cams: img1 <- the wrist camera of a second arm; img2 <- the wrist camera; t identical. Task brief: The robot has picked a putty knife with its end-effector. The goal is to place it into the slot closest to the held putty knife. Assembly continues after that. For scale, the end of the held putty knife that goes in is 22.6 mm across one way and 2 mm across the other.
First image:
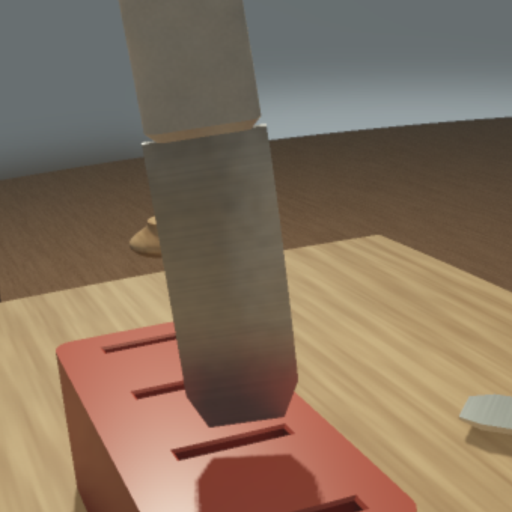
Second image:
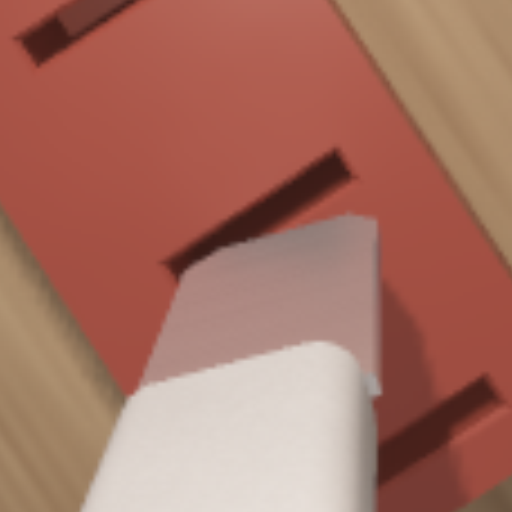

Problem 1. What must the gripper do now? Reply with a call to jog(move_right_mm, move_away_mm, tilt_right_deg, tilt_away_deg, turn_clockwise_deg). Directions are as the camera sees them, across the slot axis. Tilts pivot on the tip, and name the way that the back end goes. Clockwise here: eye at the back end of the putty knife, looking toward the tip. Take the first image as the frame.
jog(-3.0, 1.0, 4, 2, -17)
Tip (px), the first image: (246, 421)
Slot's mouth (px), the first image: (233, 441)
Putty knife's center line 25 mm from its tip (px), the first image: (230, 307)
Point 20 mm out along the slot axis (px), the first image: (227, 352)
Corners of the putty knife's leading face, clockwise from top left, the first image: (208, 425), (283, 415), (284, 417), (209, 428)
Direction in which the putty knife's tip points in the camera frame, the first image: [0.19, 0.89, 0.42]
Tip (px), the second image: (286, 235)
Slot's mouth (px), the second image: (260, 223)
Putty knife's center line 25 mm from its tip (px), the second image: (273, 298)
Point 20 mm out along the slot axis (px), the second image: (258, 262)
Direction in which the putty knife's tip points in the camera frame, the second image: [0.08, -0.02, 1.00]
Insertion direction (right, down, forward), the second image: [0.02, 0.02, 1.00]
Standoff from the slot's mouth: 0.50 cm
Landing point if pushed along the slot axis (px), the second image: (286, 225)
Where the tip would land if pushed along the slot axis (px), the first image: (247, 443)
